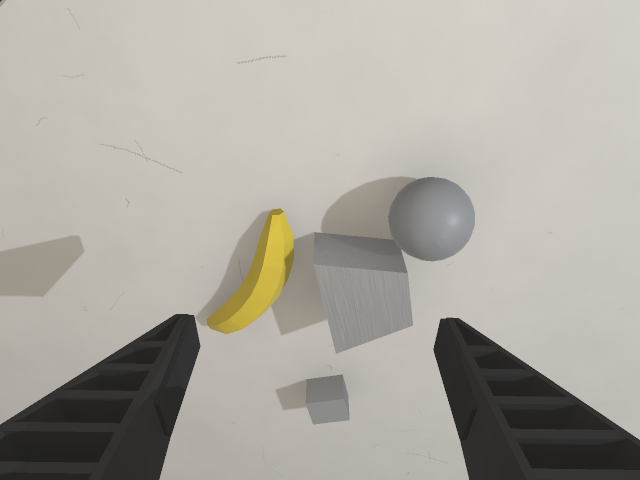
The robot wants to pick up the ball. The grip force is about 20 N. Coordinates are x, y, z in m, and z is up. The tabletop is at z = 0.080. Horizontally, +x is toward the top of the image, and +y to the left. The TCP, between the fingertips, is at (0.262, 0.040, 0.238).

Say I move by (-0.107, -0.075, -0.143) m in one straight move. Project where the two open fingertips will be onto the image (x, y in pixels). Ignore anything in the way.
(383, 292) and (472, 294)

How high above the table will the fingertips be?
0.015 m

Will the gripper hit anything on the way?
Yes.
